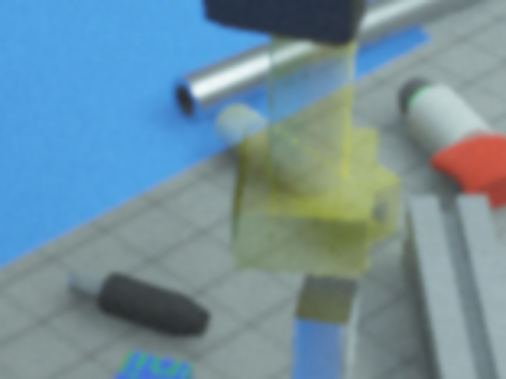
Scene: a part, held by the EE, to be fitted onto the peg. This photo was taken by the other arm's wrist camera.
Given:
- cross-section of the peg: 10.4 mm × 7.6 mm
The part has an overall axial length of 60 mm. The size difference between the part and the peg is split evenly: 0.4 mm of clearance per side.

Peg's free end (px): (326, 299)
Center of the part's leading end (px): (304, 227)
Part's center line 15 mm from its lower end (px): (308, 126)
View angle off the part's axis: 54 degrees
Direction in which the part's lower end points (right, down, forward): [-0.01, 0.65, 0.76]
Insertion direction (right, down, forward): [-0.01, 0.67, 0.75]
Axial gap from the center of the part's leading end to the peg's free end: 9.2 mm
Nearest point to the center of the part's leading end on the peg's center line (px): (330, 242)
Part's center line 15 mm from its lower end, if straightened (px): (308, 125)
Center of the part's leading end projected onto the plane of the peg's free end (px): (301, 284)

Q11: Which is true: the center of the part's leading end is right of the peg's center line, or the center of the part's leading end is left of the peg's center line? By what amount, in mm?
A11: 3.5 mm left

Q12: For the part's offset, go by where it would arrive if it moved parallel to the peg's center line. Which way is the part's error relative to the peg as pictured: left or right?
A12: Left

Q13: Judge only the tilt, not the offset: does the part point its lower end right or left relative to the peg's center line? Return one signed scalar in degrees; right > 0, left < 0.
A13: 0

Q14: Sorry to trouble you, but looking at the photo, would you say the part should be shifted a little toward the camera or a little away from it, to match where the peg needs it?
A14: toward

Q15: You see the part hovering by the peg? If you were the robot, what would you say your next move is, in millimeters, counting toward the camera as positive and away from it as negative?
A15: +3.0 mm

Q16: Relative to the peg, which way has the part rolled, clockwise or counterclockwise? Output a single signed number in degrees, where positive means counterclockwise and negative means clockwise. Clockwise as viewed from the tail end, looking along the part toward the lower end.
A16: 5

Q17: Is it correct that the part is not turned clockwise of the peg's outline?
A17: Yes
